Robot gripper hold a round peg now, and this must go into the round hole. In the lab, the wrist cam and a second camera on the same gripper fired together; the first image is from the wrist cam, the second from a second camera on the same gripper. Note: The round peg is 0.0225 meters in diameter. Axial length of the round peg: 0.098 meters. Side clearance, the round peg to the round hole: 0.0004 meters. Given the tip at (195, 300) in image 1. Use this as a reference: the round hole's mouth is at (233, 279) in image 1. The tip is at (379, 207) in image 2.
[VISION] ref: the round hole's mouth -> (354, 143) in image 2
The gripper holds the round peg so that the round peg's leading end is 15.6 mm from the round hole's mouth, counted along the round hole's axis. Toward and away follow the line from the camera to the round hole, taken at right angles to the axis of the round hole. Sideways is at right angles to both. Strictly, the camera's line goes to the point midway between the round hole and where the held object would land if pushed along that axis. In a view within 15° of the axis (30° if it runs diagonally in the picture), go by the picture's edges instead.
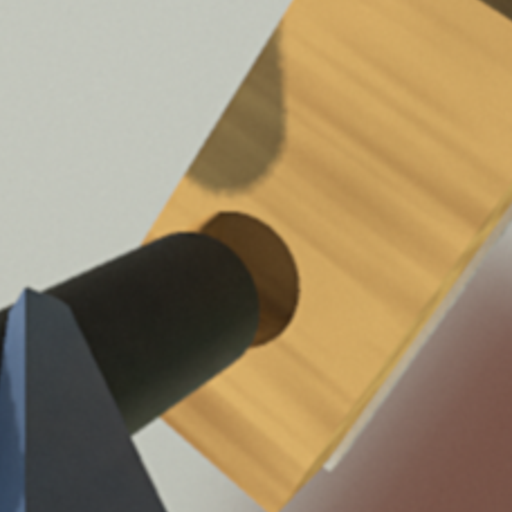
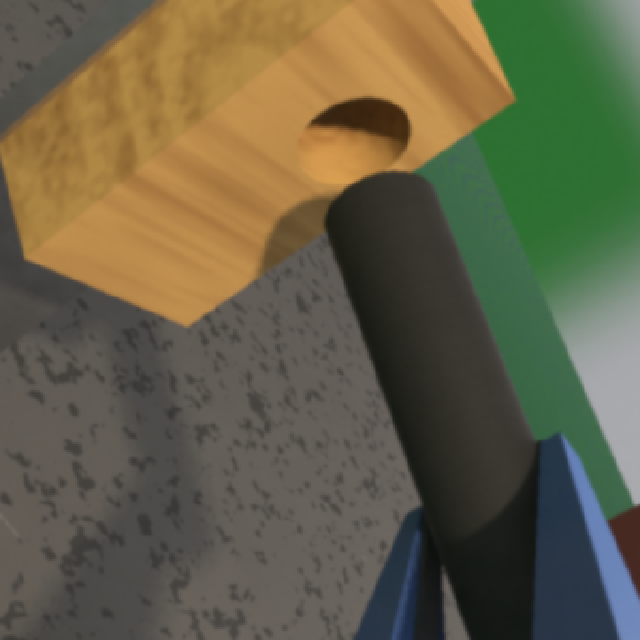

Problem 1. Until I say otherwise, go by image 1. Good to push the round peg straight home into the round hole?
Yes. It's lined up and straight, so guide it straight in.

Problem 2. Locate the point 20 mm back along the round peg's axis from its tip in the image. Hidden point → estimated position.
(141, 331)

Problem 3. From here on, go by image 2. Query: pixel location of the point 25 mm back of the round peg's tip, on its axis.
(419, 316)

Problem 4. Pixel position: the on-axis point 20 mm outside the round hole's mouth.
(386, 224)

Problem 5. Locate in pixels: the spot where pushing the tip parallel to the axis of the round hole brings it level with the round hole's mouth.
(354, 144)

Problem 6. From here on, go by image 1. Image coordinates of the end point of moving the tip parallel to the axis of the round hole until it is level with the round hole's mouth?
(233, 278)

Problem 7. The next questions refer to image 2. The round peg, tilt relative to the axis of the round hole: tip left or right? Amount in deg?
0°

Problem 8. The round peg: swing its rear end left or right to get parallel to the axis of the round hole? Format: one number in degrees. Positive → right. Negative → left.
0
